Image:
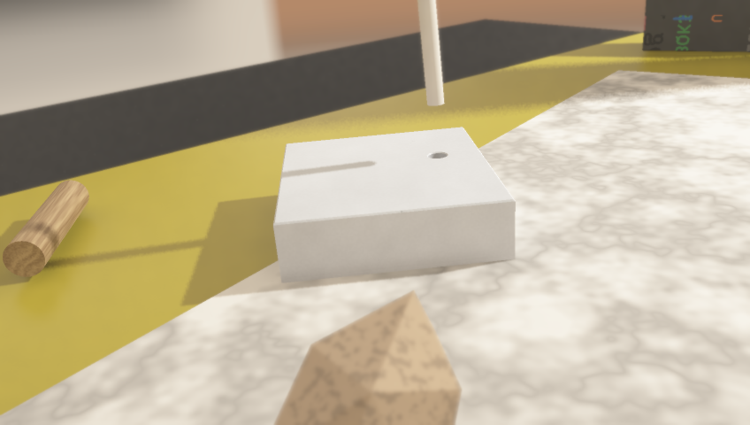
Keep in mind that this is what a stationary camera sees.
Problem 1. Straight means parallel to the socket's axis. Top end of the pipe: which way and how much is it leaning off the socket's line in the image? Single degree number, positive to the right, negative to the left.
-3°
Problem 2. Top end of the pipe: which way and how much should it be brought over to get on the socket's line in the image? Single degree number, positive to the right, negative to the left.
3°
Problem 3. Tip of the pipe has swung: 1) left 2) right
2
